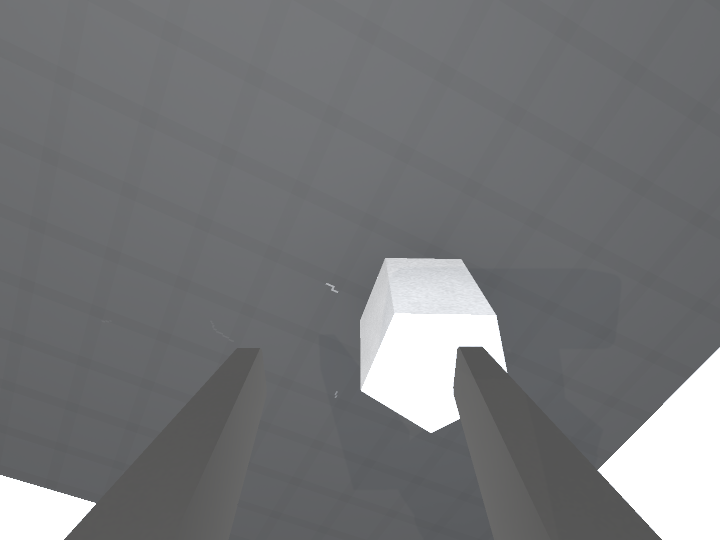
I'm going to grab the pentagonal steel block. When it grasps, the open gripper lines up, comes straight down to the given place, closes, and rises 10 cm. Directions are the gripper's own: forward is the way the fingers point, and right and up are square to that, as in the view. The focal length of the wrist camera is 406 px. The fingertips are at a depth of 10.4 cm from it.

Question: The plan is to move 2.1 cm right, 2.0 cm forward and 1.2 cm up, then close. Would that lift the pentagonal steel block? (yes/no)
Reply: yes

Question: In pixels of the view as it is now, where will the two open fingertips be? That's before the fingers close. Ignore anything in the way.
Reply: (348, 291) and (517, 290)

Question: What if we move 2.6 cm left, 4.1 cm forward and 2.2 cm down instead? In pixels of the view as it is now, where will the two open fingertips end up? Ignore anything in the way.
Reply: (224, 350) and (356, 349)

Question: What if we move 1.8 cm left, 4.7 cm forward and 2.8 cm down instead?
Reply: (250, 354) and (376, 353)
